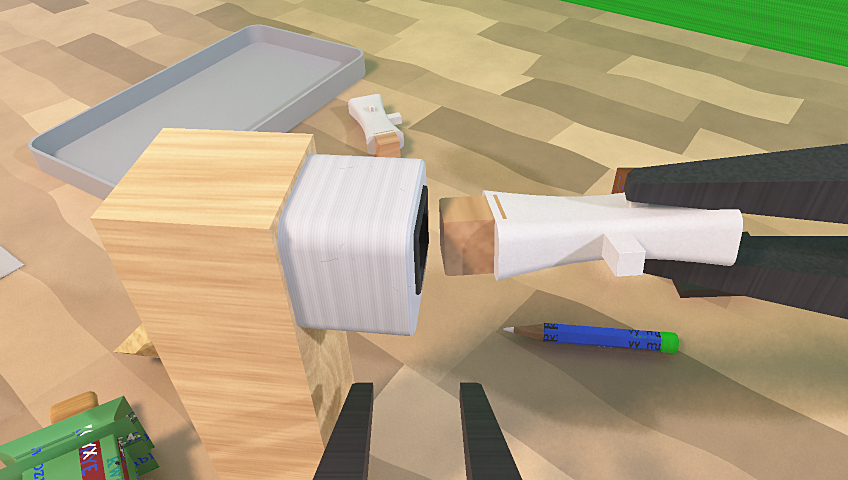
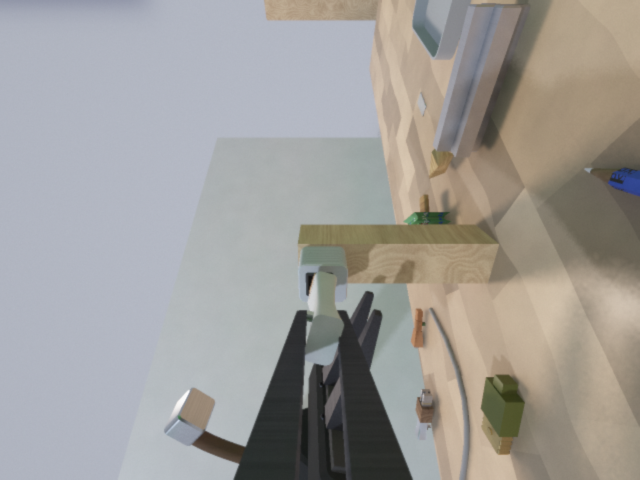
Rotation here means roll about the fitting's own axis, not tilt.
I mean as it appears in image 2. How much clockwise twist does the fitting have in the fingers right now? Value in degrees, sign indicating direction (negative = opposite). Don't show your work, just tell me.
15

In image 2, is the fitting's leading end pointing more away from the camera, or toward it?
Away

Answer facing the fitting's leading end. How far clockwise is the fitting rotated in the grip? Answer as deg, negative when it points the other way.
-15
